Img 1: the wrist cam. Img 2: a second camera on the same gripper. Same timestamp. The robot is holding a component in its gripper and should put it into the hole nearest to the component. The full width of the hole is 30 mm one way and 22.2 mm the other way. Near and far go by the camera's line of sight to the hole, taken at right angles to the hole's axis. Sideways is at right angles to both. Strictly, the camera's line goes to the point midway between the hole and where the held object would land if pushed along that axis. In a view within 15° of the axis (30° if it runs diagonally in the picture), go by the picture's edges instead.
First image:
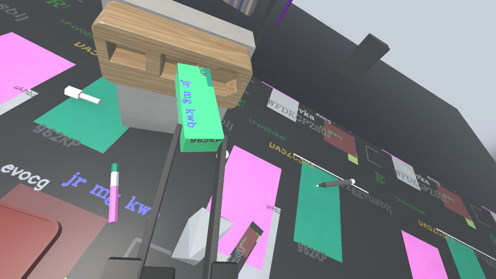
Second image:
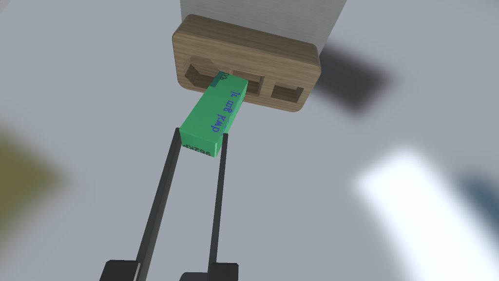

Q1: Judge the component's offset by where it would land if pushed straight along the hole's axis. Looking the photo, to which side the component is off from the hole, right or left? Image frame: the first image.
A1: Right
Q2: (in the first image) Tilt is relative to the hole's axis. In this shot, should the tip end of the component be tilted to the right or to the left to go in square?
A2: It should be tilted to the right.
